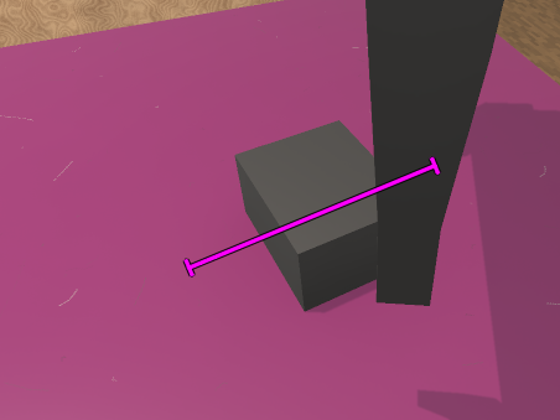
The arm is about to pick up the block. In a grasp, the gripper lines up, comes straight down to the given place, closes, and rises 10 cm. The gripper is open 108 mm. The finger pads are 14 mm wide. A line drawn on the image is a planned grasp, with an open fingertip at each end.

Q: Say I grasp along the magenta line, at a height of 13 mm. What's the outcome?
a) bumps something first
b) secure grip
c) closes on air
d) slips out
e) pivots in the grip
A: b
